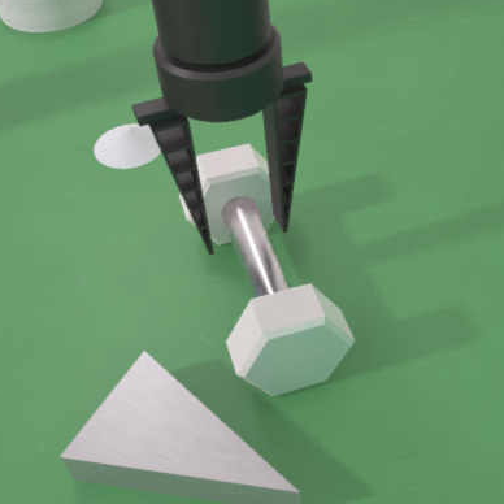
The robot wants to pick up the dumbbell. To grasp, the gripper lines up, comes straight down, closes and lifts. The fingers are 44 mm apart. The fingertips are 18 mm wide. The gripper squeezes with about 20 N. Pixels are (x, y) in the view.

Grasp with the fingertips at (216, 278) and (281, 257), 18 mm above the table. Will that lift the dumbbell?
Yes.
